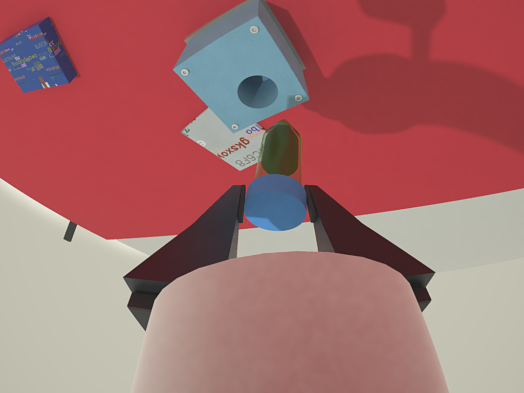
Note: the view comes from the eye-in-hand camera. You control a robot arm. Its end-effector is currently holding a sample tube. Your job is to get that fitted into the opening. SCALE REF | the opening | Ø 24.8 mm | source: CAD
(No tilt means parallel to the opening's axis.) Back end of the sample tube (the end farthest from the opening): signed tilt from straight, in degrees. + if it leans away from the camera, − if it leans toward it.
-9°
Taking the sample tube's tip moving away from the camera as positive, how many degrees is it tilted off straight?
9°
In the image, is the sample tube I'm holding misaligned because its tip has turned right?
Yes
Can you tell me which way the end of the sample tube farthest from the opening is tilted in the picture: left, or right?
Left
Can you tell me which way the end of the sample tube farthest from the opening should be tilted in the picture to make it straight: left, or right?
Right
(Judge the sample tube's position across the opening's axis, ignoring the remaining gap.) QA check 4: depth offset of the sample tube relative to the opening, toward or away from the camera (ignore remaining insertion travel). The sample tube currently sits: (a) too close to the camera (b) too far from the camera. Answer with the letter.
b
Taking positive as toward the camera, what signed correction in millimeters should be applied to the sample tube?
+24.1 mm
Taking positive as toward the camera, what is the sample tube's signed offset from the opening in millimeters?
-24.1 mm
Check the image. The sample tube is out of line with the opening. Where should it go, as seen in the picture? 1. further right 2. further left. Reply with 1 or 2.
2
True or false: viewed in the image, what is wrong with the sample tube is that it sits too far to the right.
True
